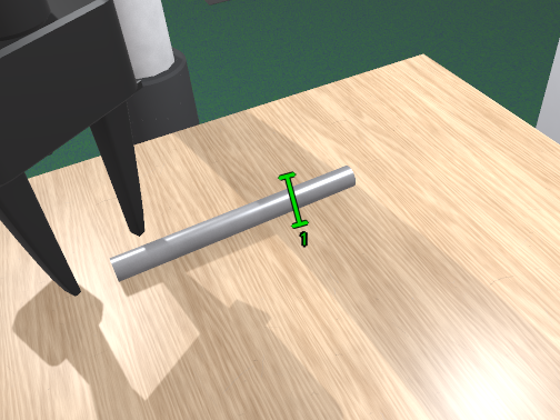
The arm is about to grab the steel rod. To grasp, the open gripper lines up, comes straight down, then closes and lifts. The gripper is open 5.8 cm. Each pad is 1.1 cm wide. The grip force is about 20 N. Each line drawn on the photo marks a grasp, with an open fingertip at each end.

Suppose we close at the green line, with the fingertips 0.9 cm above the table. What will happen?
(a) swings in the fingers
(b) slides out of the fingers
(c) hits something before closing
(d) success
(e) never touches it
a
